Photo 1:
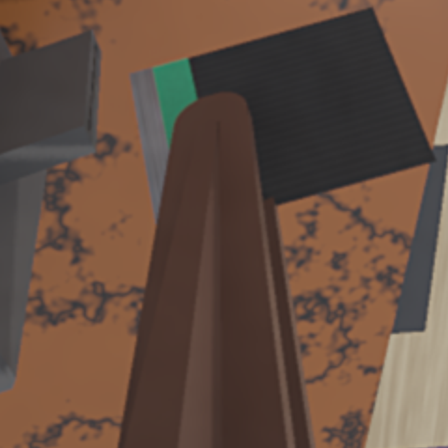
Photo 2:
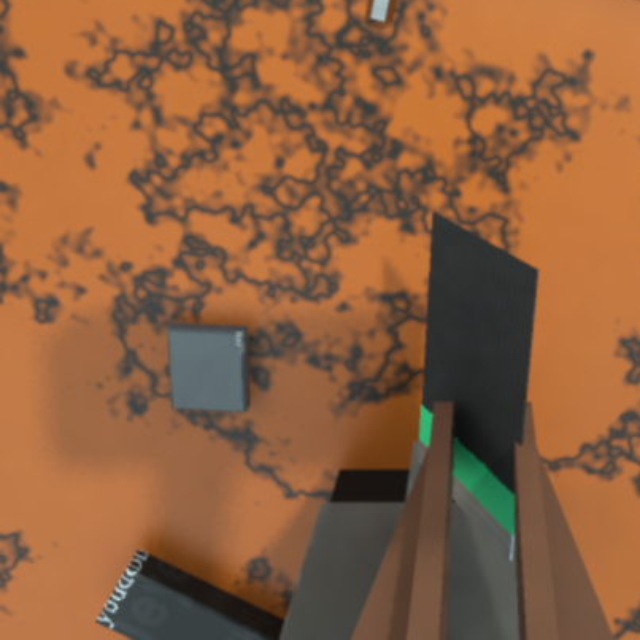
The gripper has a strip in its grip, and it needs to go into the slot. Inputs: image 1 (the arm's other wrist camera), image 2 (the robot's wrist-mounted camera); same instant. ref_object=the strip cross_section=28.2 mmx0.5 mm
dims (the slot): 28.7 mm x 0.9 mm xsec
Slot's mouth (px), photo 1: (93, 84)
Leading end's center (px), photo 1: (142, 151)
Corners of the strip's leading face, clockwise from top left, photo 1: (129, 77), (130, 78), (157, 234), (157, 233)
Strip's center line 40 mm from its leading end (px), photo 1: (390, 82)
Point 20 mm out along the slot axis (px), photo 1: (206, 45)
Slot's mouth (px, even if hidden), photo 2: (421, 490)
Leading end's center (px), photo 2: (461, 505)
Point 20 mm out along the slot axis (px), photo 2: (419, 380)
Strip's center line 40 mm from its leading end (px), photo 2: (479, 251)
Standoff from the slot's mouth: 5.9 mm
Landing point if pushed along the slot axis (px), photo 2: (461, 539)
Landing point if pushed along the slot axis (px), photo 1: (107, 163)

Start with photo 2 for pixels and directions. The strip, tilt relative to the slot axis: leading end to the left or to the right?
Left

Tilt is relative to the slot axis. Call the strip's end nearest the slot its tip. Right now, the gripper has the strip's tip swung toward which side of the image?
Left

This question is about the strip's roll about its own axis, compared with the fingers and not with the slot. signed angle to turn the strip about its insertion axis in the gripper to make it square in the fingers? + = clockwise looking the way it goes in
+30°

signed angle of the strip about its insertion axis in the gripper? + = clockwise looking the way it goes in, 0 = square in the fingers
-30°

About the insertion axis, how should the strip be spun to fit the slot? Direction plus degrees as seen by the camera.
CW 30°

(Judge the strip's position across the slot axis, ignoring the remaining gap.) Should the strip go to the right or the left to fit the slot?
It should go to the left.

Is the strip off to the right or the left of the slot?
It's off to the right.

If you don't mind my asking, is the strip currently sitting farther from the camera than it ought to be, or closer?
closer

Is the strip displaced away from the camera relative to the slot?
No

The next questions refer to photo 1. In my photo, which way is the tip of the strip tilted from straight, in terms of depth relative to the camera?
Toward the camera
